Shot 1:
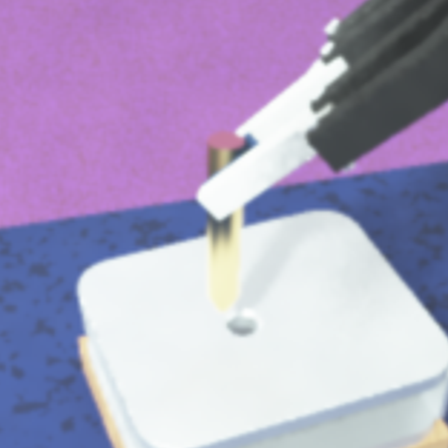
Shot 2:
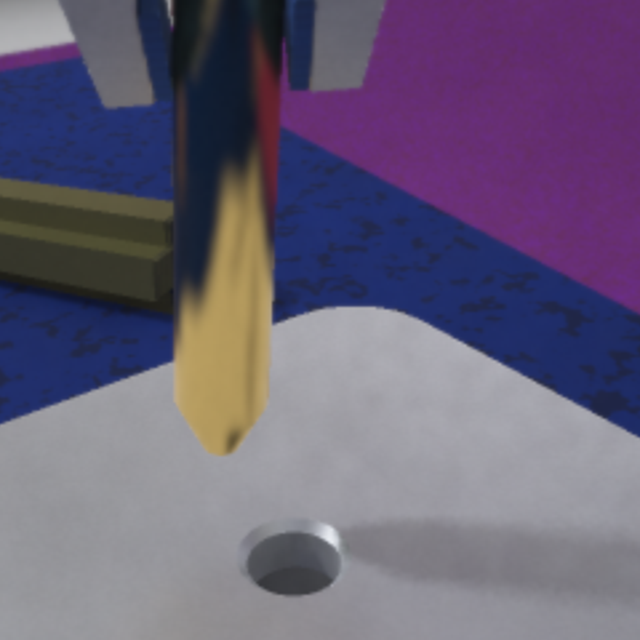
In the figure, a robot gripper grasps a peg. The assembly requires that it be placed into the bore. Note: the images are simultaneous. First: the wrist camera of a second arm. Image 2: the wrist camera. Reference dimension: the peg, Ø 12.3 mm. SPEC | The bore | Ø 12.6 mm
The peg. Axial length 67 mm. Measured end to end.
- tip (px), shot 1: (222, 308)
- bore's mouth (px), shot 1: (242, 322)
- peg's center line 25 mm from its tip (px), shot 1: (223, 252)
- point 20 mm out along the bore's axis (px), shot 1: (243, 283)
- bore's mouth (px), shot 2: (293, 554)
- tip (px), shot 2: (220, 444)
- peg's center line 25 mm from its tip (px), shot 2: (223, 275)
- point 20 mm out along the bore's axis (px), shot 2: (286, 430)
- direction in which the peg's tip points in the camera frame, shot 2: [0.00, 0.89, 0.45]
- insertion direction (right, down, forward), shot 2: [0.09, 0.89, 0.44]
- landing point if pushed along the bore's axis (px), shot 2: (228, 527)
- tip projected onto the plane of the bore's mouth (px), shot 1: (223, 335)
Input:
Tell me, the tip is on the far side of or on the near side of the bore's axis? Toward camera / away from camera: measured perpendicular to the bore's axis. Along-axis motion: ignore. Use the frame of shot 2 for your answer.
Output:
far side
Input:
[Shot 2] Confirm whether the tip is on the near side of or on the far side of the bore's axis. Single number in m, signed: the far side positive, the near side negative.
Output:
+0.0063
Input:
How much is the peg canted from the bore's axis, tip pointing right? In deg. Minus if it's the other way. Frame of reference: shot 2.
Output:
-5
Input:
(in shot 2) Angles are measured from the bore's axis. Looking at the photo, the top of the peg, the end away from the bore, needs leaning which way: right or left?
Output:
left
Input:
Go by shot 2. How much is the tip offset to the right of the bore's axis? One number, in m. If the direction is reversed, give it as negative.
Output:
-0.0086
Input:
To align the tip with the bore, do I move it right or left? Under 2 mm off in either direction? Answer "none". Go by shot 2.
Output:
right
